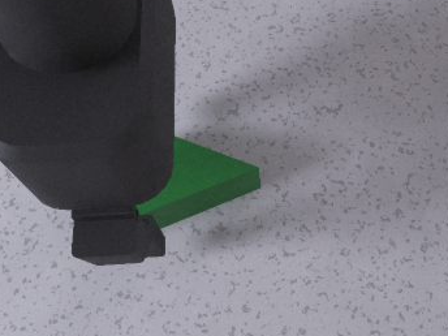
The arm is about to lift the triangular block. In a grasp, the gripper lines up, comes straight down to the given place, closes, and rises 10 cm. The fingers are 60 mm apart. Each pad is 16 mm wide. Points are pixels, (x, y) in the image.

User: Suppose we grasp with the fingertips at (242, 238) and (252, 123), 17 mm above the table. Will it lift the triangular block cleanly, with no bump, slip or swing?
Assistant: Yes
